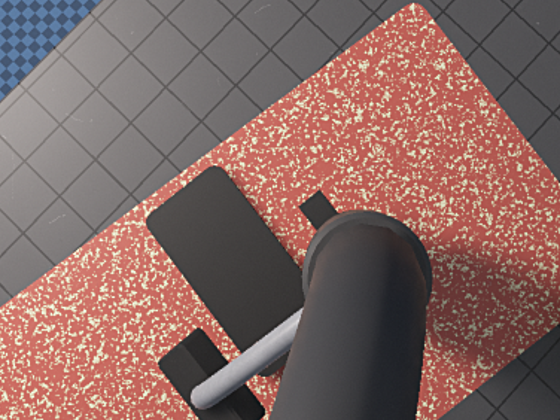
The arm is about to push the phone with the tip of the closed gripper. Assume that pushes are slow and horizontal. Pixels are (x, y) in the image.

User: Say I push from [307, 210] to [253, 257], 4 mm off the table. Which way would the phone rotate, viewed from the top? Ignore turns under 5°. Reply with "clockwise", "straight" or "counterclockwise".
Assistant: straight
